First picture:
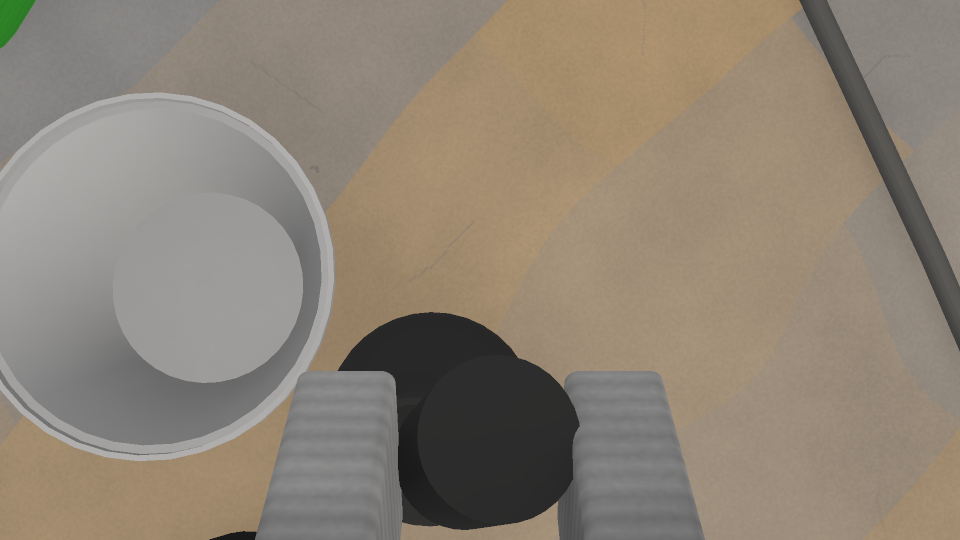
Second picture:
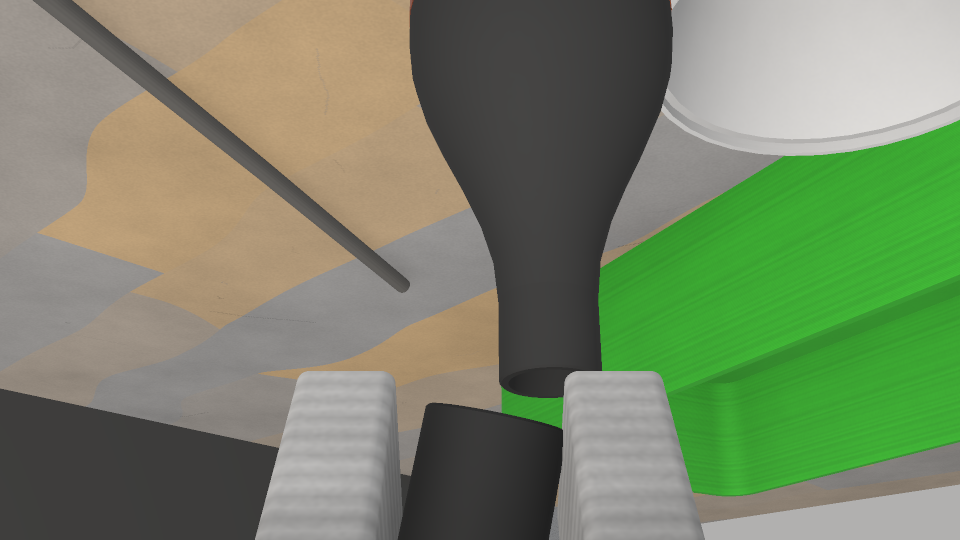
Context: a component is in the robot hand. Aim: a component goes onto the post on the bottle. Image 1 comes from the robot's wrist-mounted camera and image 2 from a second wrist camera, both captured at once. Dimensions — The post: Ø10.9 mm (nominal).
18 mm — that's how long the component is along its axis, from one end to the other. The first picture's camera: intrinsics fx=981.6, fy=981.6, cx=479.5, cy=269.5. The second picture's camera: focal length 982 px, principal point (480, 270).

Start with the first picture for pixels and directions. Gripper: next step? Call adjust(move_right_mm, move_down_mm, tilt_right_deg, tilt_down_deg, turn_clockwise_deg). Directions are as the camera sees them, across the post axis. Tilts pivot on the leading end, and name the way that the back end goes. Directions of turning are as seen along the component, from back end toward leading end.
adjust(-5.7, -0.8, -11, 12, 0)
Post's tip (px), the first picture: (412, 445)
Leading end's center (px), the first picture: (463, 457)
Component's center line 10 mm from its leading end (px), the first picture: (482, 447)
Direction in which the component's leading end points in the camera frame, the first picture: [-0.20, 0.28, 0.94]
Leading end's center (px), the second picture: (496, 417)
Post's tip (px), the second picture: (550, 383)
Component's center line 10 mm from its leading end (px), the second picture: (477, 515)
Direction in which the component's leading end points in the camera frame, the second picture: [0.20, -0.96, 0.22]
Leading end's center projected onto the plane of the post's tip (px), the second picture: (496, 380)
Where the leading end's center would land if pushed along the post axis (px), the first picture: (464, 453)
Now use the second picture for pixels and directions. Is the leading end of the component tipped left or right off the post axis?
Right
